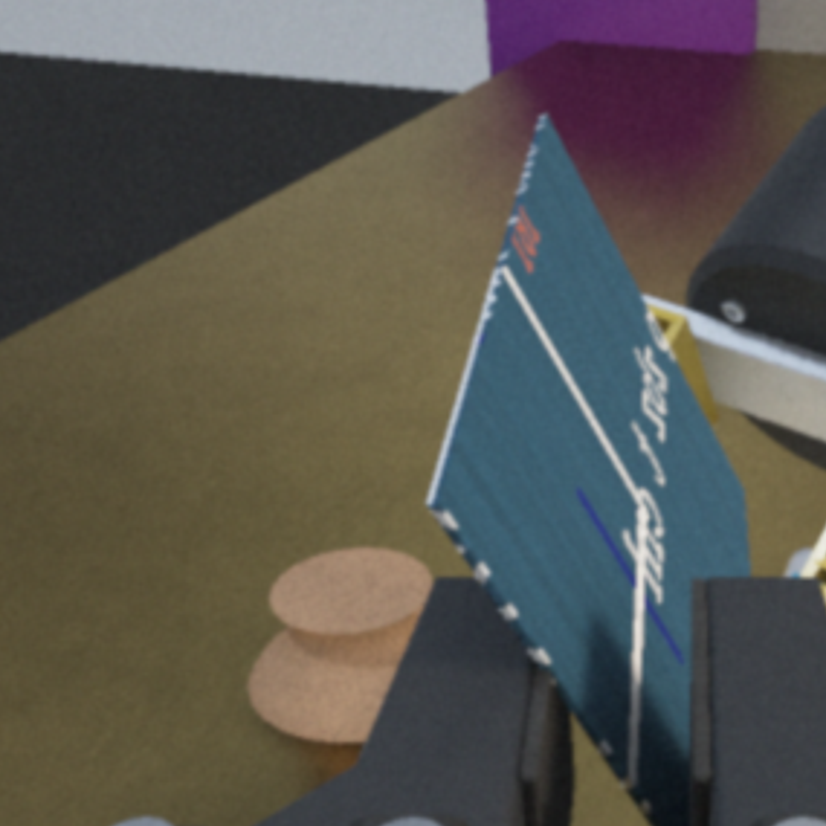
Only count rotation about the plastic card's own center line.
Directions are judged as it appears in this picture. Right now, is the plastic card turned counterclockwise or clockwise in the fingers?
Counterclockwise
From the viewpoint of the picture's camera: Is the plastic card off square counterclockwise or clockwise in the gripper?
Counterclockwise
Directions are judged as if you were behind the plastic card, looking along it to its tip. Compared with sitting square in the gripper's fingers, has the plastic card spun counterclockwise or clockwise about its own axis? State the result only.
Counterclockwise
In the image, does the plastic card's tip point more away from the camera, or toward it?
Away
